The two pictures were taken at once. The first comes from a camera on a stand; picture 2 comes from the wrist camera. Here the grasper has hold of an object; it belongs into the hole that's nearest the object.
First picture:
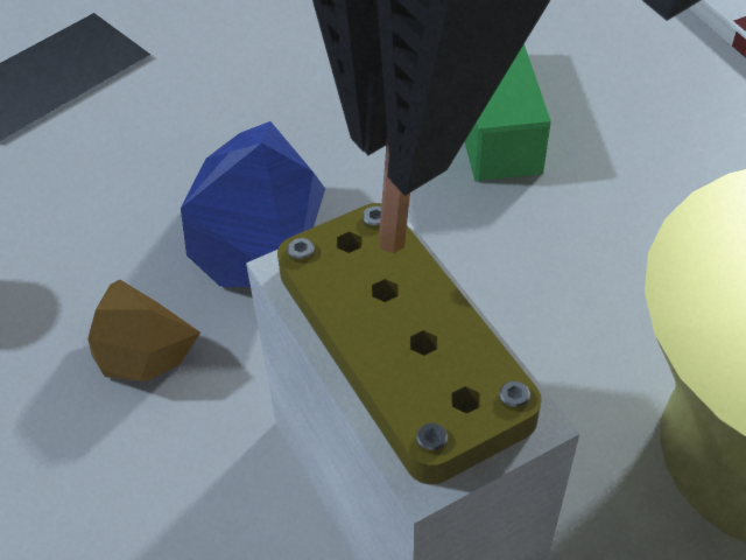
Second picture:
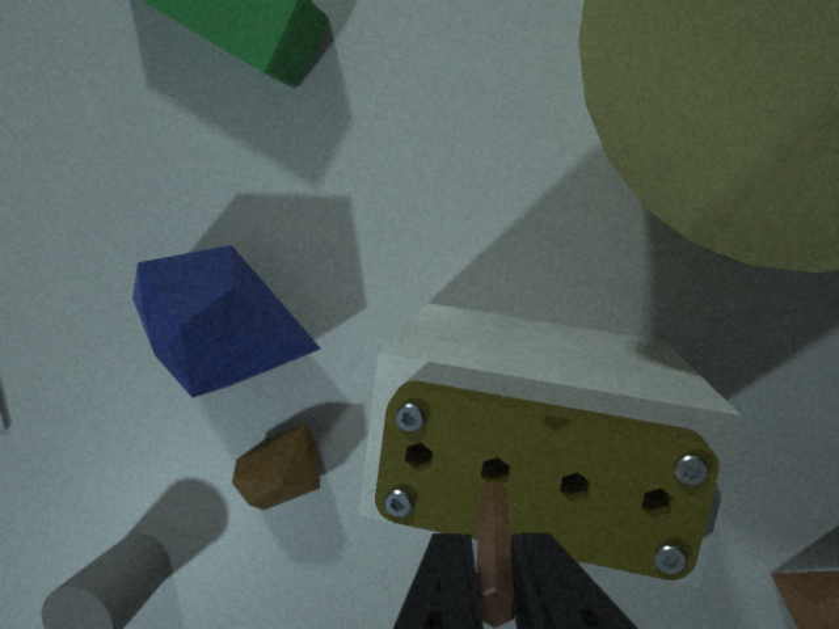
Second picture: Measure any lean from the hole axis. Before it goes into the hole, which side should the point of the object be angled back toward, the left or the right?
It should be angled back toward the right.
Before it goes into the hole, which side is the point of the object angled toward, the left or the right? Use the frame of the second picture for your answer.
It's angled toward the left.
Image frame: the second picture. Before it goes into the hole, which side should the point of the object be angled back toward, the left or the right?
It should be angled back toward the right.
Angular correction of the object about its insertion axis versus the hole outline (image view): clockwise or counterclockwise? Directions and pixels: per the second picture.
clockwise
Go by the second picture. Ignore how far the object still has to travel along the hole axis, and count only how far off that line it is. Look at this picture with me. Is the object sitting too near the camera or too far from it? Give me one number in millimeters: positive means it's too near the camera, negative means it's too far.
+2 mm
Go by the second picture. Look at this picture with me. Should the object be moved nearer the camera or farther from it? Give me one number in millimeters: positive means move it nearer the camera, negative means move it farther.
-2 mm
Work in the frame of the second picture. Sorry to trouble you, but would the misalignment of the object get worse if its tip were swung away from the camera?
Yes
